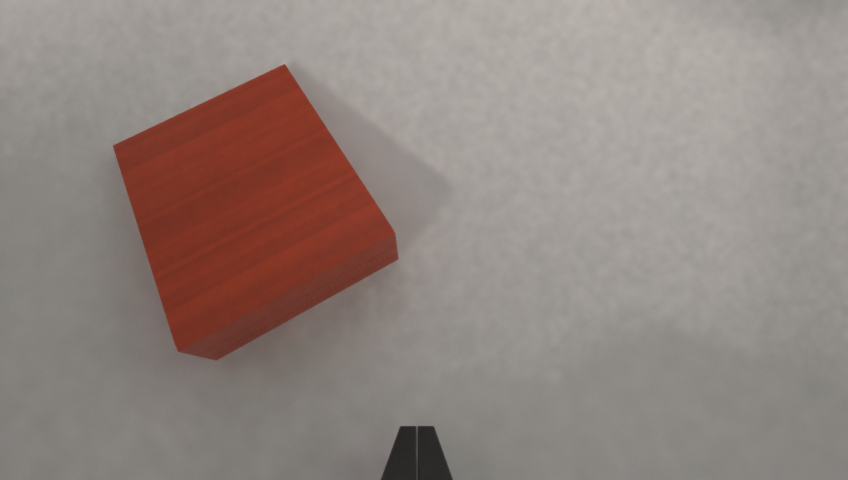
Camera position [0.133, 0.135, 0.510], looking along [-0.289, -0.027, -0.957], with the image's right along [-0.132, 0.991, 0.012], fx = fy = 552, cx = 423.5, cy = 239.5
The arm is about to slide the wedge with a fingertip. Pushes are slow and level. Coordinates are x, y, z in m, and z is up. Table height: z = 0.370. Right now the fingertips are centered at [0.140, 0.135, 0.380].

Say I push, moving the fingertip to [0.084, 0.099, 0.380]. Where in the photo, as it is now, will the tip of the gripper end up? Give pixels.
[303, 188]

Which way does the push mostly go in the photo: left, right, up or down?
up

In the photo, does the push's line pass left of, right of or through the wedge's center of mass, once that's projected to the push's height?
Right of it

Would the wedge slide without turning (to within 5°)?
No
